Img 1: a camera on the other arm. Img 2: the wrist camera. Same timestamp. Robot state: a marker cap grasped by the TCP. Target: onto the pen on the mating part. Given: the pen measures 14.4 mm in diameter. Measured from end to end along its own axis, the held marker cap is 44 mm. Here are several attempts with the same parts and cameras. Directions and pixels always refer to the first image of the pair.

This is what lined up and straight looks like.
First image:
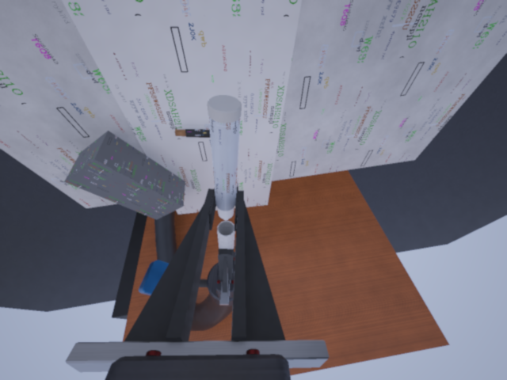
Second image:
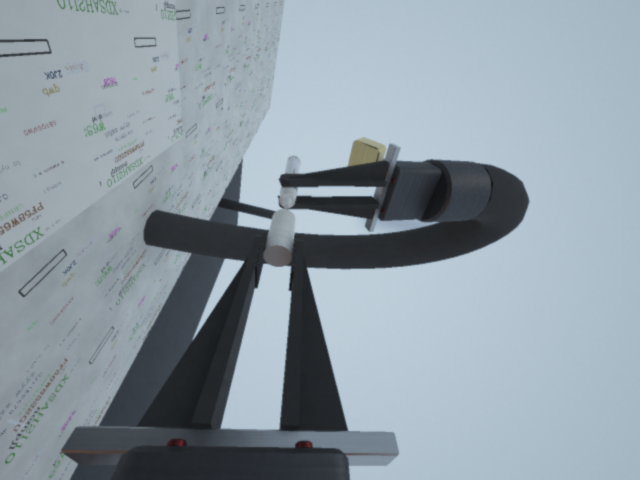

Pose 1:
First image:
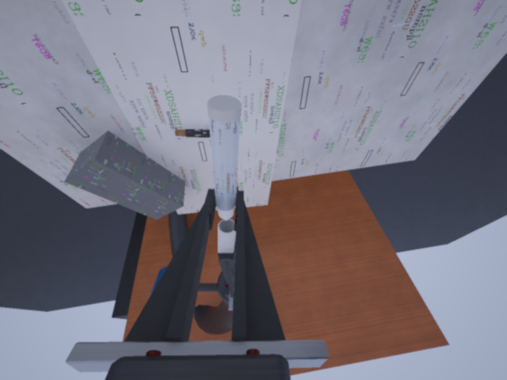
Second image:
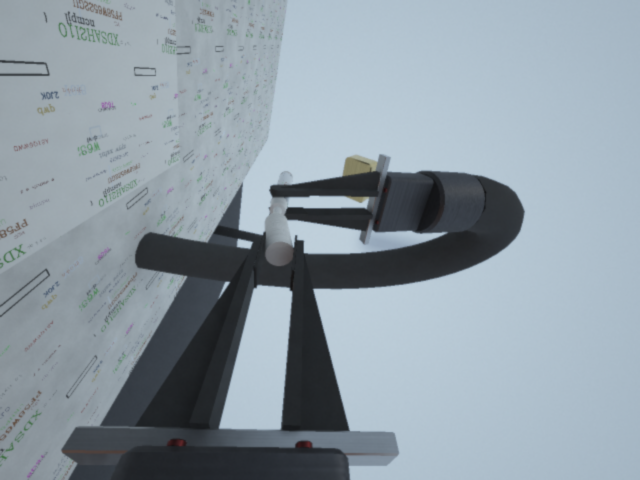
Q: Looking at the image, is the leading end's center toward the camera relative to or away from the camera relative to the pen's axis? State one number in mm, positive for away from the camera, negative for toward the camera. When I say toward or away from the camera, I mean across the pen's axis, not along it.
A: -1

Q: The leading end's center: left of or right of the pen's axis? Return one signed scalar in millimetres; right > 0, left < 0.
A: +1
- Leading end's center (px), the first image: [227, 225]
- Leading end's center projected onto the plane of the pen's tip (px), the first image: [227, 219]

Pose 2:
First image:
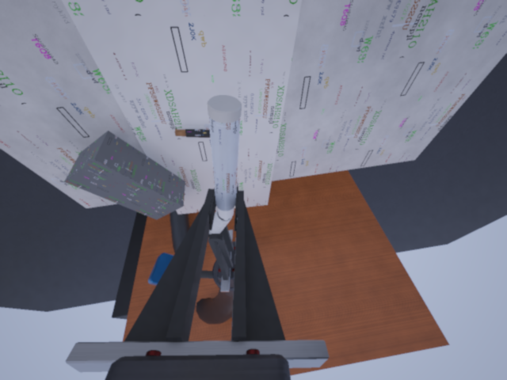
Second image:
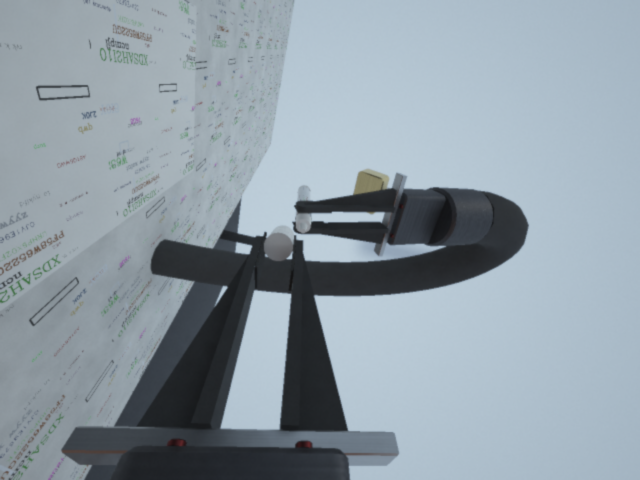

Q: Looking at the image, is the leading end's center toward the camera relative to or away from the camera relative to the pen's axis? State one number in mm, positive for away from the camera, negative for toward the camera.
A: +16

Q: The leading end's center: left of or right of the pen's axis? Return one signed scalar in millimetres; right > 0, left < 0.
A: -1
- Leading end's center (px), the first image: [224, 213]
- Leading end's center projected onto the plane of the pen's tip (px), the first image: [224, 203]

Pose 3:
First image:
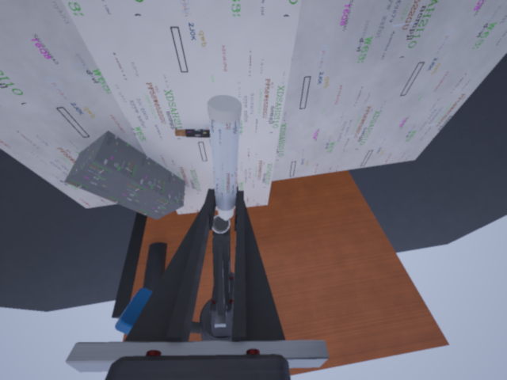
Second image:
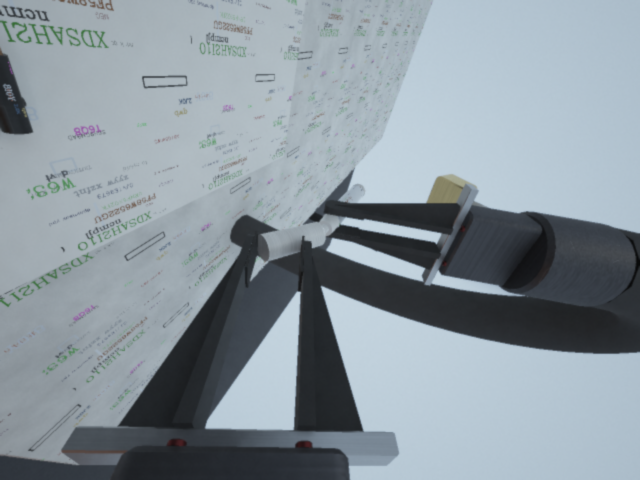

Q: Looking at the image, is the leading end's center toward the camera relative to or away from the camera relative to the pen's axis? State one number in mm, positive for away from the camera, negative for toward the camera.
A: -1

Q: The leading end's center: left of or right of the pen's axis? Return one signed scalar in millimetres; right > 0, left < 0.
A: -5
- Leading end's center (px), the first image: [220, 223]
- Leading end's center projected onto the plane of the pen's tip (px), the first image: [220, 219]

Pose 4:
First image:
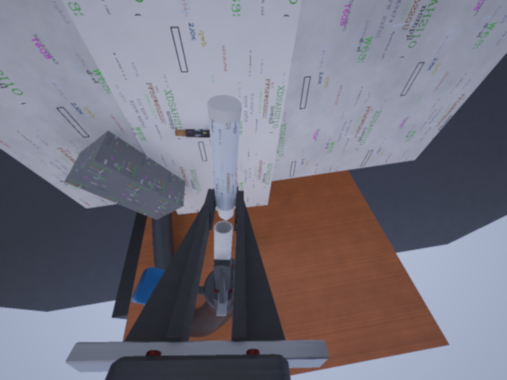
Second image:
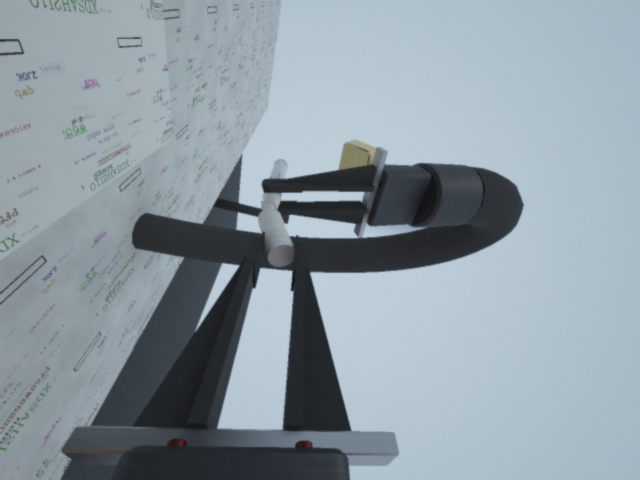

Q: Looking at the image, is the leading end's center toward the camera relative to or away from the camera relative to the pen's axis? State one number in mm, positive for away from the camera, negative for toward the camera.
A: -3

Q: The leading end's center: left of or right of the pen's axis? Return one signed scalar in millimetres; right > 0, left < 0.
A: -2
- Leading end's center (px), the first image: [223, 227]
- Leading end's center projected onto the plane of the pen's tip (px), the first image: [223, 221]

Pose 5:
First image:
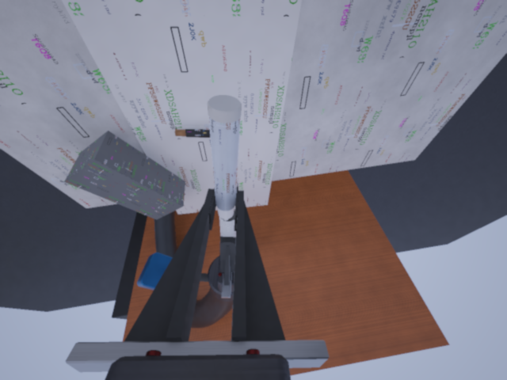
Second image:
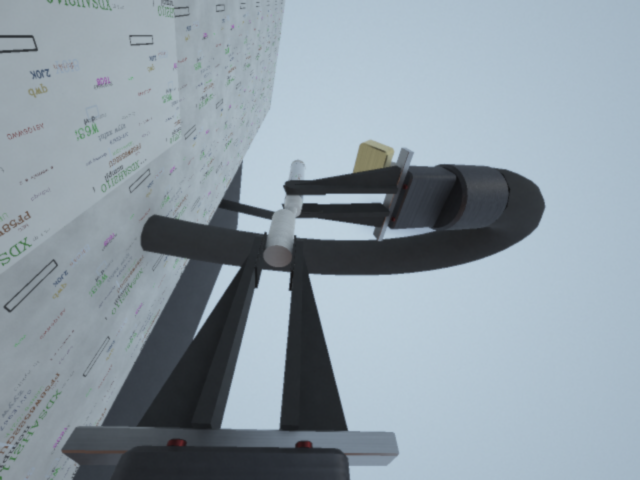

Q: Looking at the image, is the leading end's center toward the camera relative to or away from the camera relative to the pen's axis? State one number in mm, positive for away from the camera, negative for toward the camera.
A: +5

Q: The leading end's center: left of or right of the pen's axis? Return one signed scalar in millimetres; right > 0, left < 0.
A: +2
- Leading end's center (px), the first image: [228, 213]
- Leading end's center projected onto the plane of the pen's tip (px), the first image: [228, 213]
